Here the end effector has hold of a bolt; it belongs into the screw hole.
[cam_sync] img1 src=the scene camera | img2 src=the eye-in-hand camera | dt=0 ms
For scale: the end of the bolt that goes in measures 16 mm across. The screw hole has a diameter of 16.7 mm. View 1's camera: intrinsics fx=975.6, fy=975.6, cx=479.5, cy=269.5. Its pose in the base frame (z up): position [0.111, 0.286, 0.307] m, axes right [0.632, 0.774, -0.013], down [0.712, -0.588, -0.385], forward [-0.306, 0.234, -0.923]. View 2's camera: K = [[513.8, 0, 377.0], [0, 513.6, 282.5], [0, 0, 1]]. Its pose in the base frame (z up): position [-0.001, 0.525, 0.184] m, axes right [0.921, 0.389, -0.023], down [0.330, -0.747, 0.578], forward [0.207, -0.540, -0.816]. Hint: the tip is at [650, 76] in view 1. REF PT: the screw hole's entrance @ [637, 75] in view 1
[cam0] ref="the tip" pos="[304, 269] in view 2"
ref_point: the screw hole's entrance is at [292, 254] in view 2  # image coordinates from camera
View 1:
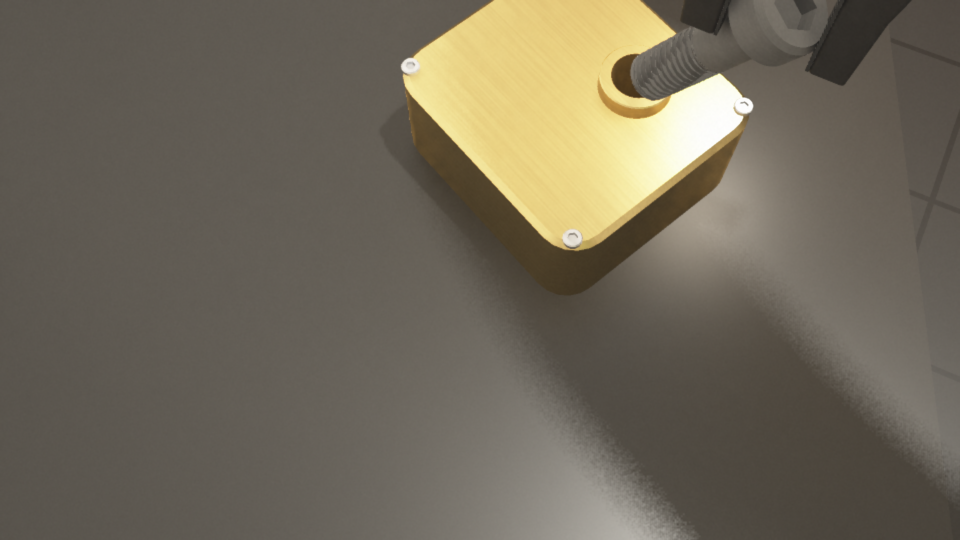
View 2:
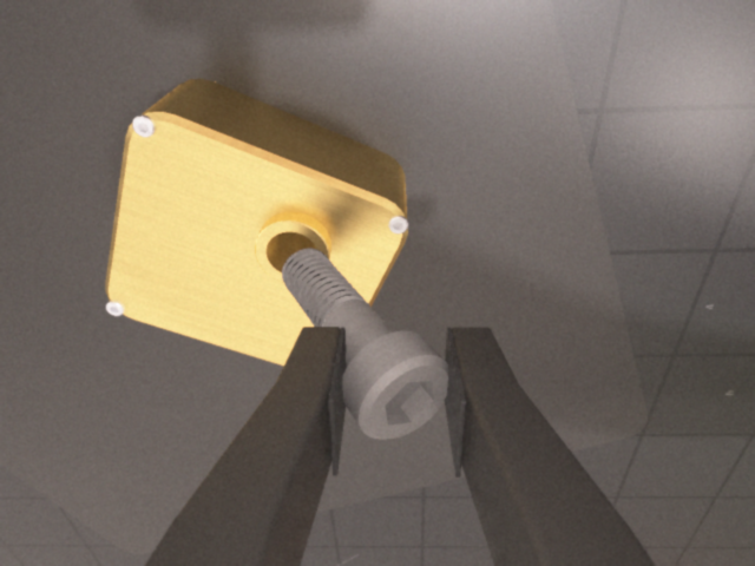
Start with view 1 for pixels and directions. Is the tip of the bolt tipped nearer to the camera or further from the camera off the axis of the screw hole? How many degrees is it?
further, 8°
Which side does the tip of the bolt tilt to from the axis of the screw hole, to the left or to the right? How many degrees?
left, 30°
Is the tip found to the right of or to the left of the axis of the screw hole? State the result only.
right
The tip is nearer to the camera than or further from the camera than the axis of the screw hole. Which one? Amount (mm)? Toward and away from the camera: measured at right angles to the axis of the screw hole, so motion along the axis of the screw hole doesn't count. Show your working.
View 1: tip at [650, 76], screw hole at [637, 75]
View 2: tip at [304, 269], screw hole at [292, 254]
Let g be the gap along the axis, d the offset away from view 1's camera, and s the offset to the right in view 1
s ≈ 4.0 mm
In view 1 it looks 0.5 mm out along the axis: 0.57 g + 0.82 d - 0.01 s = 0.5
In view 2 it looks 3.4 mm out along the axis: 0.56 g - 0.71 d - 0.44 s = 3.4
Solving: g = 5.3 mm, d = -3.1 mm
=> nearer, 3.1 mm
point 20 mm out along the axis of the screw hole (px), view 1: [646, 37]
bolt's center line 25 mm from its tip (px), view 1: [702, 51]
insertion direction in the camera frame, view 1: [0.01, 0.39, 0.92]
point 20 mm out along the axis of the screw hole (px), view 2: [281, 291]
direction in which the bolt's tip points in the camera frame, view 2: [-0.49, -0.51, 0.71]
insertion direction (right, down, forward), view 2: [0.02, -0.58, 0.82]
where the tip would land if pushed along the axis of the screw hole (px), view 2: [306, 260]
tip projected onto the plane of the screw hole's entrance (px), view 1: [647, 86]
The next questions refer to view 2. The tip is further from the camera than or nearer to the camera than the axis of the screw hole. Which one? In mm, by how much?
further, 0.6 mm
